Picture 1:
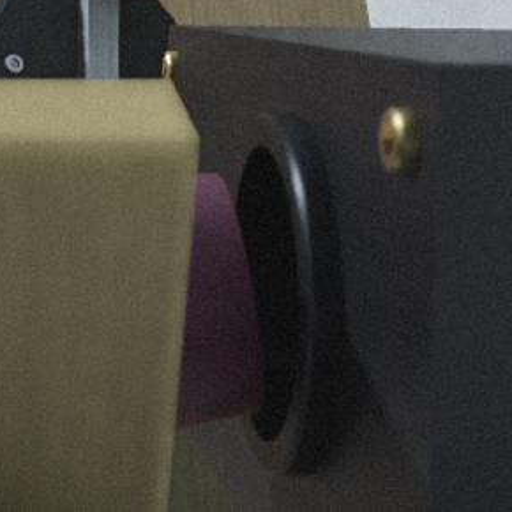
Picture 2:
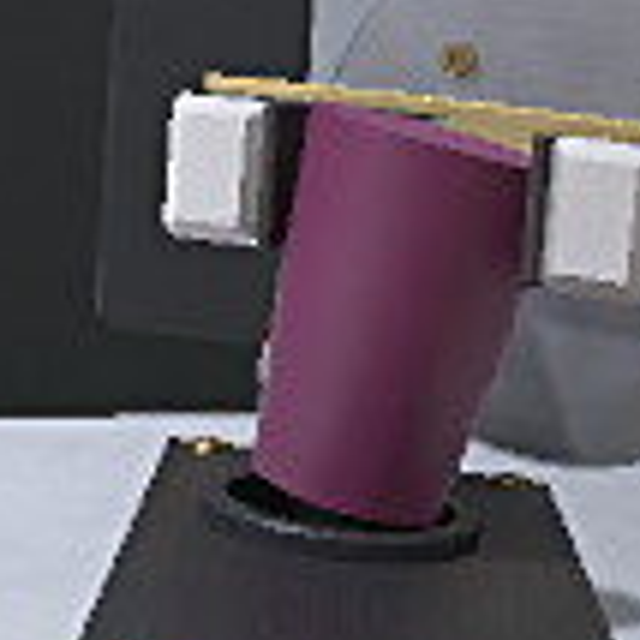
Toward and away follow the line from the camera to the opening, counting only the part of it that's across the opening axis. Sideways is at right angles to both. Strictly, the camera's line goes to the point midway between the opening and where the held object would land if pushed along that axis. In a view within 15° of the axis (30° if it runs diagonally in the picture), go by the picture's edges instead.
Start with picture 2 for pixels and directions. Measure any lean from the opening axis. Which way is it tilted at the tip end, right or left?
left
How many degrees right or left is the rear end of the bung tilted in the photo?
9.3° right.
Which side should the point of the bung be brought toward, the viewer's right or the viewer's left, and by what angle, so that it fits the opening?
The viewer's right, 9.3°
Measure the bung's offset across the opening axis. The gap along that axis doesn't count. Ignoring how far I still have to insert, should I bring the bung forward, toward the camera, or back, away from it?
I should bring it back.
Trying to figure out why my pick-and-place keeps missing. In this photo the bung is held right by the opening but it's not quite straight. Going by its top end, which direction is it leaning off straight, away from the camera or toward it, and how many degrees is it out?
Toward the camera, 2.3°
